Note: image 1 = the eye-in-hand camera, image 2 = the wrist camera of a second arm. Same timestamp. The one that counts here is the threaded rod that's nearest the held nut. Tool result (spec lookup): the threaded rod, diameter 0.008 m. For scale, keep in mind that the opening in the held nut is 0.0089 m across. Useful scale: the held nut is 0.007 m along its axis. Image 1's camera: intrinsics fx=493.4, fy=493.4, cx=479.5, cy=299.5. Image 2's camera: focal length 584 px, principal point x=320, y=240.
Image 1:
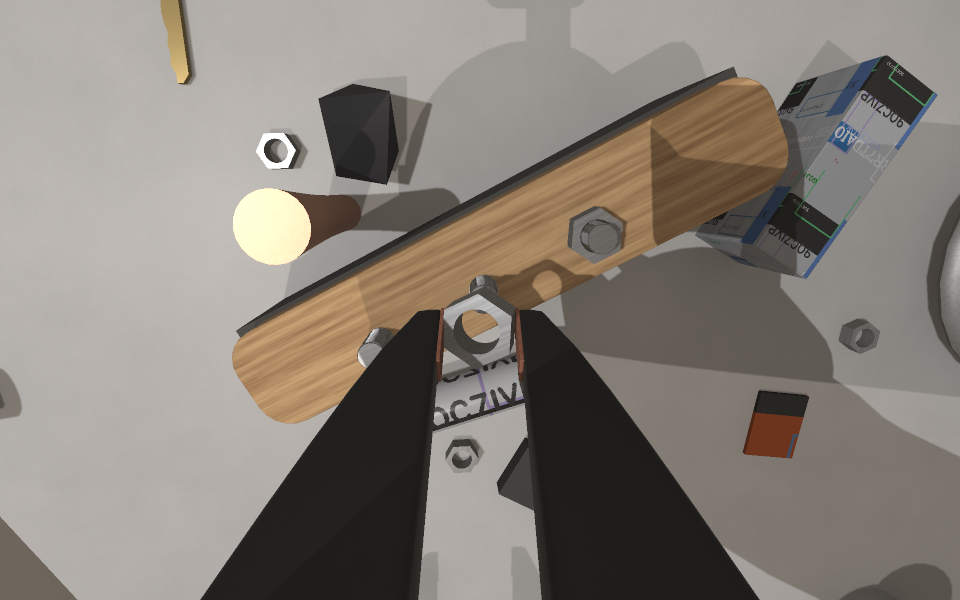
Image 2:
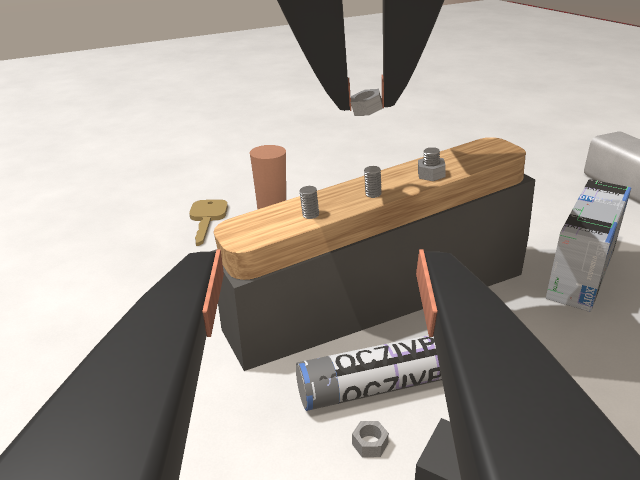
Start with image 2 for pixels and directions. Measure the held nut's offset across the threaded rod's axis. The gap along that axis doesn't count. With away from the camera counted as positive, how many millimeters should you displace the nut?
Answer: -3 mm
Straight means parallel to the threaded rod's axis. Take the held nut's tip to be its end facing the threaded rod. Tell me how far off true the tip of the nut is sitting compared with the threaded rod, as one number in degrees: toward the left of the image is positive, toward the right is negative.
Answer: -11°
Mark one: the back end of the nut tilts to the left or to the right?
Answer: left
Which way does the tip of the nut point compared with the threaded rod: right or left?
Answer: Right
